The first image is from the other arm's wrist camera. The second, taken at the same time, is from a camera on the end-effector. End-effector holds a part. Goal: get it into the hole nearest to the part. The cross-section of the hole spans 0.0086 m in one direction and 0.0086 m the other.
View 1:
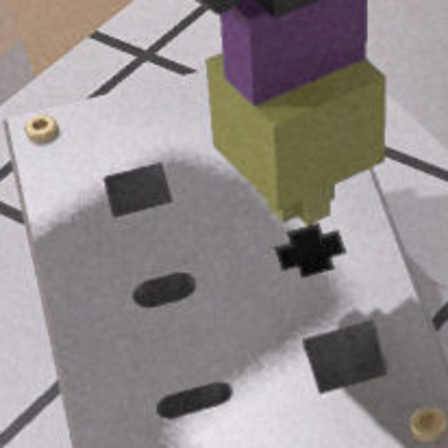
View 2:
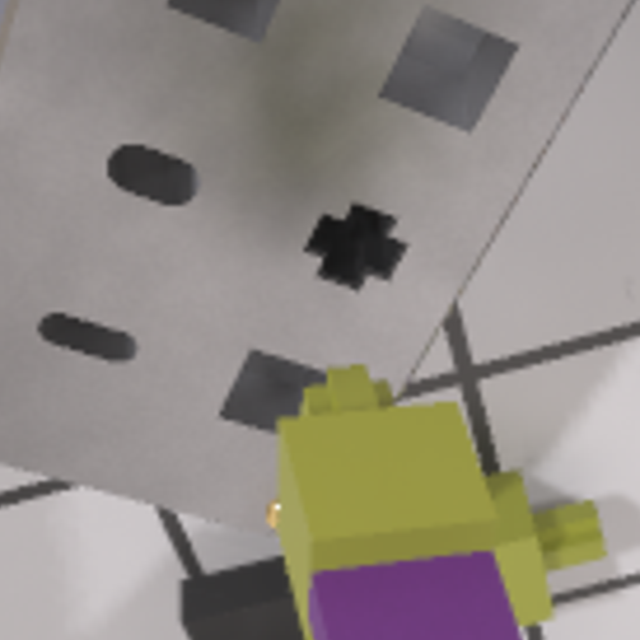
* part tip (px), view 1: (301, 203)
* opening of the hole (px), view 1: (310, 250)
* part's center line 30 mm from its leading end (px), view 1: (295, 27)
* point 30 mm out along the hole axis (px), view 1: (270, 98)
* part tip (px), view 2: (344, 396)
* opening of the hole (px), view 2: (356, 247)
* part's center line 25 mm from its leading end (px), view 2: (403, 594)
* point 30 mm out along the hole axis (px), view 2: (380, 456)
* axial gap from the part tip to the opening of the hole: 15.8 mm
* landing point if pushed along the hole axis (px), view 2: (333, 292)
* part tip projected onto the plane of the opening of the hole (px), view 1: (320, 279)

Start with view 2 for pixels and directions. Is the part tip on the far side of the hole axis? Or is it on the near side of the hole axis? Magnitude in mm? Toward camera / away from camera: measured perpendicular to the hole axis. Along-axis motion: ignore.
far side, 5.1 mm

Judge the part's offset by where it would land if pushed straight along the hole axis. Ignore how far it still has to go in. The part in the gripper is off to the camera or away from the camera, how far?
Away from the camera, 5.1 mm.

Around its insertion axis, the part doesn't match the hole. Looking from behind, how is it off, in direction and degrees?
Counter-clockwise by 21°

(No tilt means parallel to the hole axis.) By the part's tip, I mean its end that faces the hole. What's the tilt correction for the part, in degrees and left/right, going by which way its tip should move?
8° right

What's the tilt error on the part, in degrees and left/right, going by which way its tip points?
8° left

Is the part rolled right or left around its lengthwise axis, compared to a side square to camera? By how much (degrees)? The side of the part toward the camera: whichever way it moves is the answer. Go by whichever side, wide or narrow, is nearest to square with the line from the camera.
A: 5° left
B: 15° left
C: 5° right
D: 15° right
D

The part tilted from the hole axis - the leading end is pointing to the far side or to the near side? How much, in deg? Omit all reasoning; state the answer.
near side, 4°

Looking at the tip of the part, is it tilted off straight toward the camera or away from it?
Toward
